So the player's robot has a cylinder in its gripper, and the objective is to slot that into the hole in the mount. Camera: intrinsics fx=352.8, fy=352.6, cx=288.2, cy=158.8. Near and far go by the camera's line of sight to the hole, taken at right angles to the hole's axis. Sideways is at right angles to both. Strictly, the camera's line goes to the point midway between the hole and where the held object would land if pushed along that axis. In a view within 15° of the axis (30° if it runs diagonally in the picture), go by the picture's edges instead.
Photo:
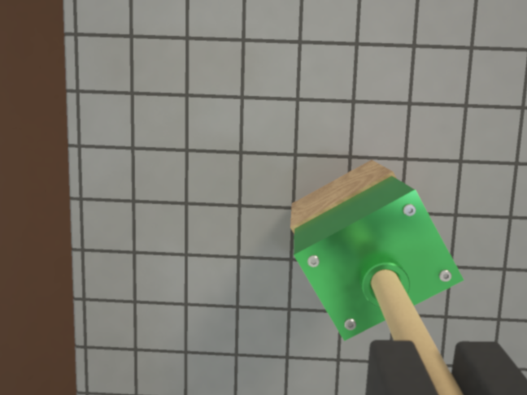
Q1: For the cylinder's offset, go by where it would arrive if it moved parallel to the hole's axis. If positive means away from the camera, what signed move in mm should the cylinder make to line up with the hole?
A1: +6 mm

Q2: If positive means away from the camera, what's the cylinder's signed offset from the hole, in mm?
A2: -6 mm

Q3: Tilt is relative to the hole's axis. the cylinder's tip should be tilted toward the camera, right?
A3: no

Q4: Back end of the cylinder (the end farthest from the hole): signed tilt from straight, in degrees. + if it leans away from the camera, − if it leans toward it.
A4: 7°

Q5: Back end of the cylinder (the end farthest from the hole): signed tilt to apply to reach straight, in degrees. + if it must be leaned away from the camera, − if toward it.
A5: -7°
